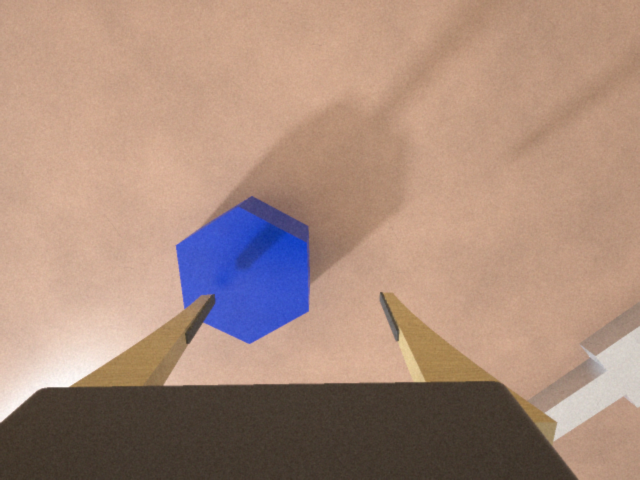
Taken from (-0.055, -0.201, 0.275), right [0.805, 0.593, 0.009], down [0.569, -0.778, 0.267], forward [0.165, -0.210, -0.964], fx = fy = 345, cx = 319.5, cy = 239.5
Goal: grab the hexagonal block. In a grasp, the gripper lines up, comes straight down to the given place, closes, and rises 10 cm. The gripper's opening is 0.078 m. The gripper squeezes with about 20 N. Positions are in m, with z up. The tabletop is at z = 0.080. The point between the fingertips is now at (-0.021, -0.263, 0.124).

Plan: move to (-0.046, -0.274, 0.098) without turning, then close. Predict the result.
It's held firmly, and lifts cleanly.
